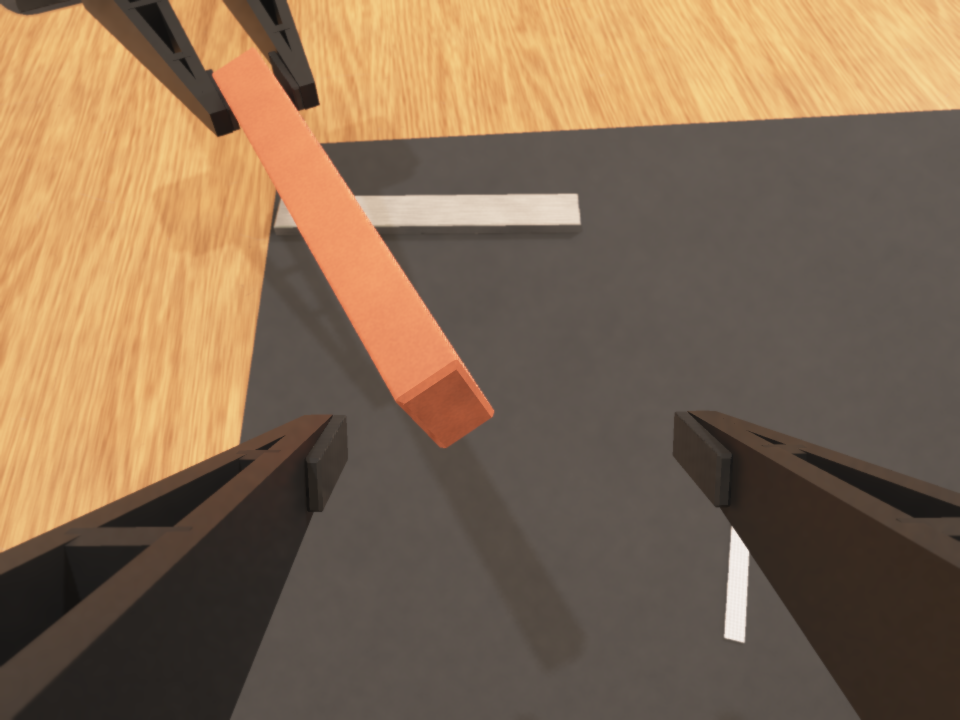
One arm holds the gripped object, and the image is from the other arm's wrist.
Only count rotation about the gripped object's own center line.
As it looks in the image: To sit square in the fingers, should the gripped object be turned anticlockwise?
No
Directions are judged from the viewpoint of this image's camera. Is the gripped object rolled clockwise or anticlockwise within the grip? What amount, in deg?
18° anticlockwise
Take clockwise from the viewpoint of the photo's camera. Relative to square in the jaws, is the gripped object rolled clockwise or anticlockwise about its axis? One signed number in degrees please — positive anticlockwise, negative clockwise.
18
